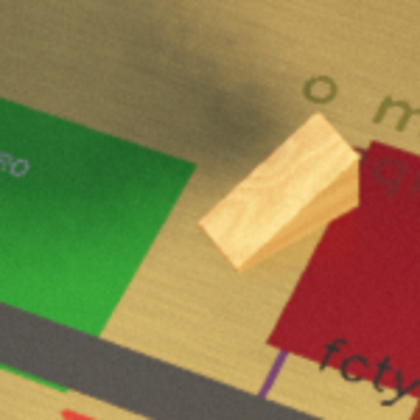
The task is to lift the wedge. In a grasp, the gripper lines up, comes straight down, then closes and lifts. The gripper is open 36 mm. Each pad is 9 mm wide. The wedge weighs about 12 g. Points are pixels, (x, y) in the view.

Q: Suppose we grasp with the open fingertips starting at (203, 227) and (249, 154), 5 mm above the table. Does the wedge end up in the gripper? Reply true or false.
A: false
